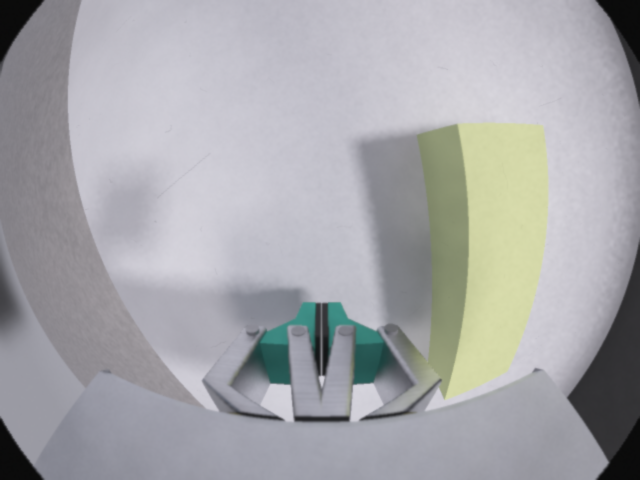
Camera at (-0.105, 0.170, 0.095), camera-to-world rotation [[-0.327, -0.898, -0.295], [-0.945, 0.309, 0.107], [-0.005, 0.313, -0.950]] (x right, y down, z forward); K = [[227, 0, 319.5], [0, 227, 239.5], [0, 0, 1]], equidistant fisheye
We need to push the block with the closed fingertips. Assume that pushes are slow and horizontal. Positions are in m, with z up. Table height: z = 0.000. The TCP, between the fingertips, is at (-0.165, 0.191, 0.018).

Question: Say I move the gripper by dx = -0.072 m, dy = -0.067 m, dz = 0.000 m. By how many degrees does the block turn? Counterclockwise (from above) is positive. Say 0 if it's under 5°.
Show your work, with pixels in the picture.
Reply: The push goes from (321, 323) to (461, 367).
In the picture, it goes mostly right.
The center of mass is at (486, 279).
The push's line passes below the center of mass.
Pushing right, below the center of mass, turns it counterclockwise.
Answer: 25

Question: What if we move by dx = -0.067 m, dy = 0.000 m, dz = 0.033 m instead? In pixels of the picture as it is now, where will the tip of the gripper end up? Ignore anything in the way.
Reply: (363, 447)

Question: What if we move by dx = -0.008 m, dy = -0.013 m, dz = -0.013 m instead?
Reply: (352, 311)
